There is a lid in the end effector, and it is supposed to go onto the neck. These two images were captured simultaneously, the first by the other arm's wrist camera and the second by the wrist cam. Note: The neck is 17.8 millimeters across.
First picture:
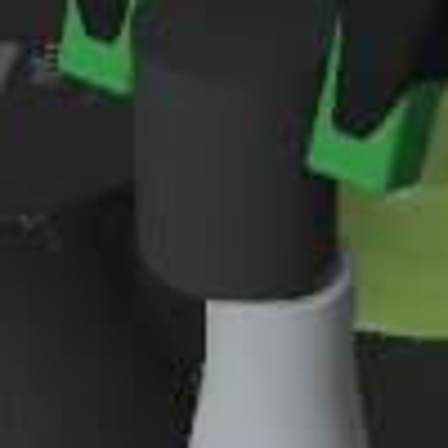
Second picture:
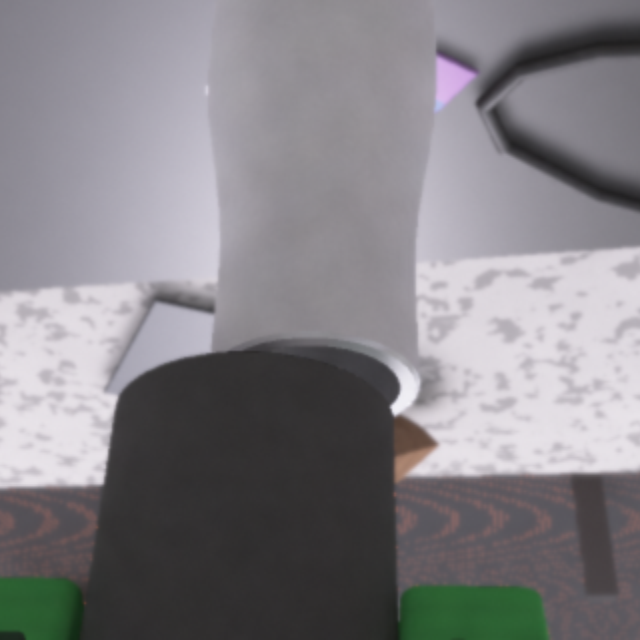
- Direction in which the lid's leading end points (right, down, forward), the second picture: [0.01, -0.78, 0.63]
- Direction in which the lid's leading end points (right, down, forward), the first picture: [-0.02, 0.69, 0.72]
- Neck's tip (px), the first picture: (281, 262)
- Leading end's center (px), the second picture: (255, 417)
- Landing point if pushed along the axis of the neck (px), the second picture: (256, 397)
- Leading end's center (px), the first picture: (238, 242)
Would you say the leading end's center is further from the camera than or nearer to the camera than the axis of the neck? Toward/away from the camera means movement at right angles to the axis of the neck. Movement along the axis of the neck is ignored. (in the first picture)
Further
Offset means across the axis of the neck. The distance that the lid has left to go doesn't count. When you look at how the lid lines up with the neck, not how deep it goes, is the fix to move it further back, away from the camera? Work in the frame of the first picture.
No
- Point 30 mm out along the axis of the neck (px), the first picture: (283, 40)
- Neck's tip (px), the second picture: (313, 388)
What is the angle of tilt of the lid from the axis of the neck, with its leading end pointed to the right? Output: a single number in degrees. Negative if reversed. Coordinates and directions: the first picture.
0
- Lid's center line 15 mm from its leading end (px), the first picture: (237, 135)
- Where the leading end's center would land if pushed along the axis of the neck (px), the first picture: (238, 255)
